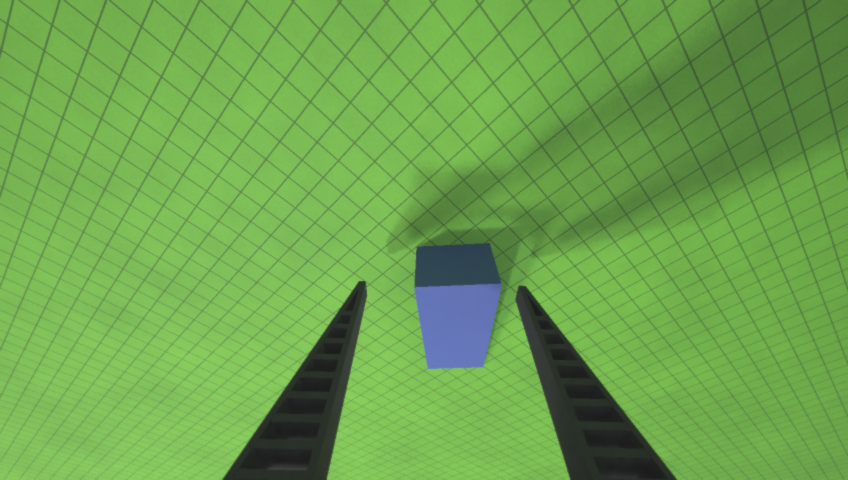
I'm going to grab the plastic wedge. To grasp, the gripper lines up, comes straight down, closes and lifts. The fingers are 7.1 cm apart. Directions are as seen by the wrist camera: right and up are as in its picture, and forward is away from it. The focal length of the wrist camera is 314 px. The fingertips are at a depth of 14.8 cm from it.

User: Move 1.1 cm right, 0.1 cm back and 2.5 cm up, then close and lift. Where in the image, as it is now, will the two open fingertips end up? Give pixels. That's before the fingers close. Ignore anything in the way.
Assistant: [388, 236] and [539, 240]

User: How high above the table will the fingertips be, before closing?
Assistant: 1.1 cm

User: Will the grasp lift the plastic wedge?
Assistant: No

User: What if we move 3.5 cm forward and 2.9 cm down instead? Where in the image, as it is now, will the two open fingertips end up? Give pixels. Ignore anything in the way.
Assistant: [377, 328] and [499, 331]

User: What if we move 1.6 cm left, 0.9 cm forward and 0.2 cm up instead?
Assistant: [337, 280] and [478, 284]

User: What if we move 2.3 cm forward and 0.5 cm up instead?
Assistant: [374, 272] and [504, 276]
